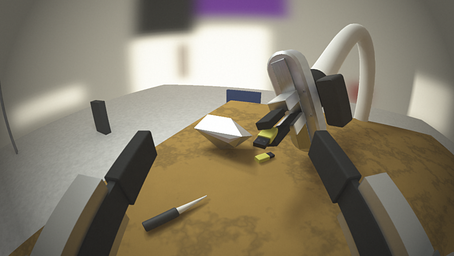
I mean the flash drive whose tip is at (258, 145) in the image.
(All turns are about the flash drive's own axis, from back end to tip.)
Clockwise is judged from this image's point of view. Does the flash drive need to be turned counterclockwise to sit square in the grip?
yes
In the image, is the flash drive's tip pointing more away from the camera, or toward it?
toward
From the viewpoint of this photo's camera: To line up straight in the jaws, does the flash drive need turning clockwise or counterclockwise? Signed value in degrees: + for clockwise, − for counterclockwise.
-24.0
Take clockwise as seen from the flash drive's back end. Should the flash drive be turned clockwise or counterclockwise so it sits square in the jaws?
clockwise
